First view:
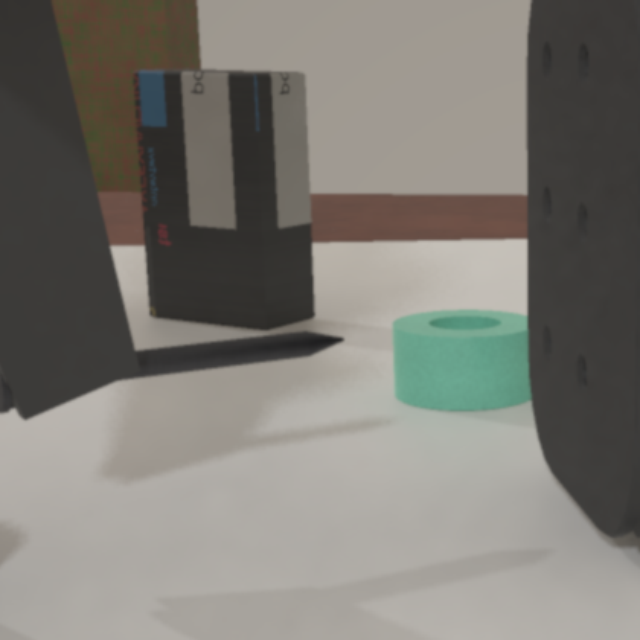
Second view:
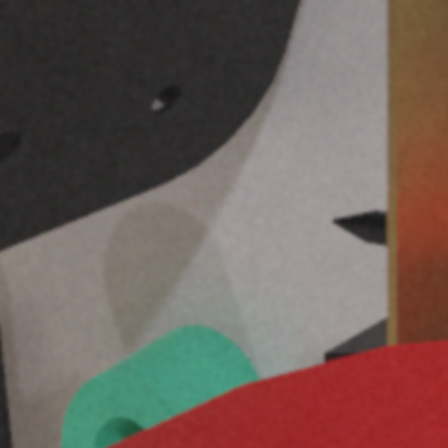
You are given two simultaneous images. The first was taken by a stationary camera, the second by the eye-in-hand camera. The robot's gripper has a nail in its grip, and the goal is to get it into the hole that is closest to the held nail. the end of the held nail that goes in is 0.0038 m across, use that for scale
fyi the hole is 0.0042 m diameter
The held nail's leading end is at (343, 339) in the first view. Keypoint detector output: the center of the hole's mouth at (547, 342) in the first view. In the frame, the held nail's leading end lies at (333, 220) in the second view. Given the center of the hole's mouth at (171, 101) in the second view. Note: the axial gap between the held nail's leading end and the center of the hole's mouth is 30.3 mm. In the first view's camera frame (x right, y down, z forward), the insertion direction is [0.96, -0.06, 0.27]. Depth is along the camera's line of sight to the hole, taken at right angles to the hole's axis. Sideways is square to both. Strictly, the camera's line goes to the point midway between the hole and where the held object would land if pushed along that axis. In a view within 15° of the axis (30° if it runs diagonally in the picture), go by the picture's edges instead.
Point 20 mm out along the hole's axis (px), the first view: (415, 348)
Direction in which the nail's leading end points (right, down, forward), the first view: [0.82, -0.14, 0.56]
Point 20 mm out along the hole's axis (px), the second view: (283, 163)
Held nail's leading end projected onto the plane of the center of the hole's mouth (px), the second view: (157, 121)
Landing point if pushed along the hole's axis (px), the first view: (543, 330)

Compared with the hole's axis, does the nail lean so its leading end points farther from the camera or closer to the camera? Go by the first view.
Farther

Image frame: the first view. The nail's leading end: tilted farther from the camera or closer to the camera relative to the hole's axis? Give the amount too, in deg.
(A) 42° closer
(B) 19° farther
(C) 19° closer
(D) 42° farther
B

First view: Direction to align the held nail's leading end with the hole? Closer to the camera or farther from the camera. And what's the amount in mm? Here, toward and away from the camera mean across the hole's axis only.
Closer, 2.3 mm

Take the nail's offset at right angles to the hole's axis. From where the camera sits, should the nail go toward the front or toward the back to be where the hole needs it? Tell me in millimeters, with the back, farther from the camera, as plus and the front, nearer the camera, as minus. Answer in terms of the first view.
-2.3 mm

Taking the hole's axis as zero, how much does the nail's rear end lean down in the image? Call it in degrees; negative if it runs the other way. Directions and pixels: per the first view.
4

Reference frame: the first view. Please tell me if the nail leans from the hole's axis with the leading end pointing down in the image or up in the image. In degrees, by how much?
Up, 4°
